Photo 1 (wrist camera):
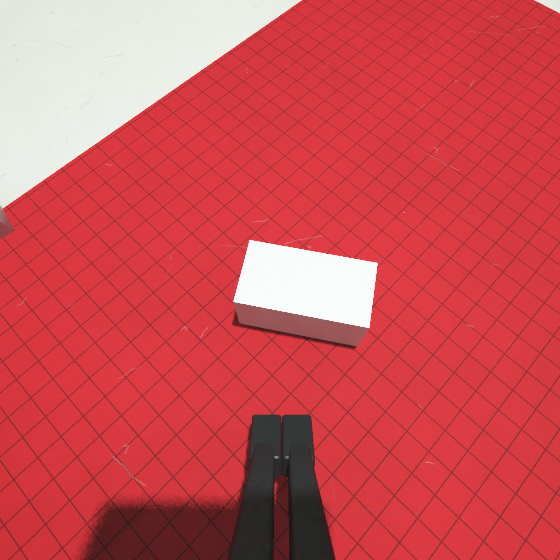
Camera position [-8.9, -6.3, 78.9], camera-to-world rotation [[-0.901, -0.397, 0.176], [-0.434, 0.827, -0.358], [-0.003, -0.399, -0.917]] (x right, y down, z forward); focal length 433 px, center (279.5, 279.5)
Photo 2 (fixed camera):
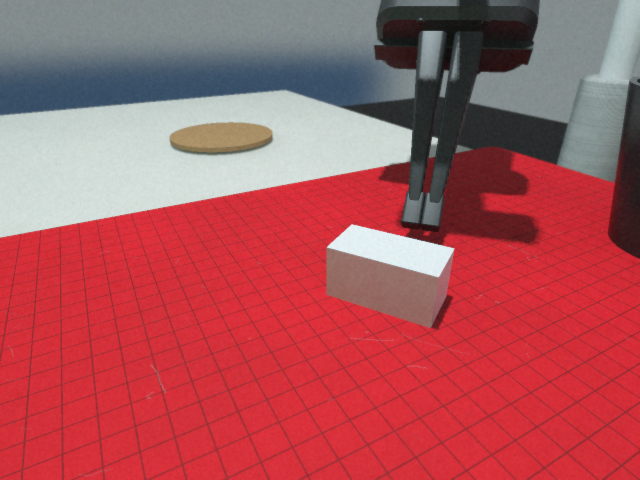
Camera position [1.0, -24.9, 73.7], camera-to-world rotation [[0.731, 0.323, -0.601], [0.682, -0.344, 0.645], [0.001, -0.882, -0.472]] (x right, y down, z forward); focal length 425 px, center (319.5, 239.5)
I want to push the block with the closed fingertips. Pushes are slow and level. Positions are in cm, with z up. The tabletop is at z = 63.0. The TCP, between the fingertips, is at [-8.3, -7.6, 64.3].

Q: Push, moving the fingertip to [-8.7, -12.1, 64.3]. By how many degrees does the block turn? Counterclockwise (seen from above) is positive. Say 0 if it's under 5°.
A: 27
